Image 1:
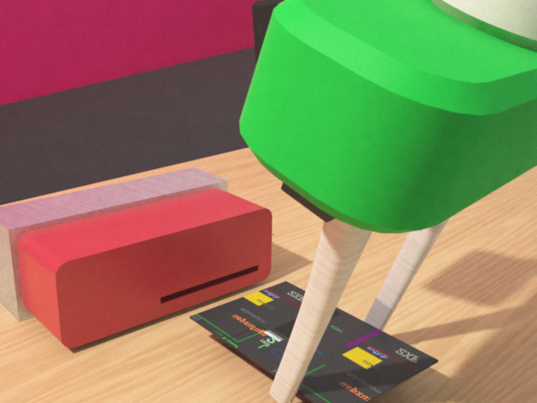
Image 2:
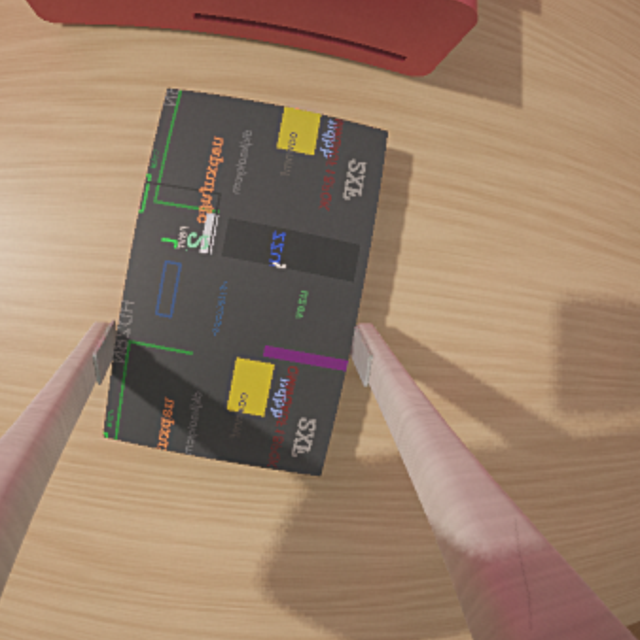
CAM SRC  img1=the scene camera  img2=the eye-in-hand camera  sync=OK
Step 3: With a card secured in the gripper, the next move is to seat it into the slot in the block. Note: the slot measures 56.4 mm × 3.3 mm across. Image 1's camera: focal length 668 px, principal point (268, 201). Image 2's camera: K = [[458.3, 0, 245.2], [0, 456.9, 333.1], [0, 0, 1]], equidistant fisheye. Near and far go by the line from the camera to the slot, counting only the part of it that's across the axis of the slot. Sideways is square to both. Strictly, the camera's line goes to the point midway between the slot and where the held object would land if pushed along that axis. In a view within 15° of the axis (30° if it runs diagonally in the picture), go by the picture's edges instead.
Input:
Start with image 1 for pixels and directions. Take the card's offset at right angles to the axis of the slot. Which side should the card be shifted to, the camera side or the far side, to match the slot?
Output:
The far side, 2.9 mm.
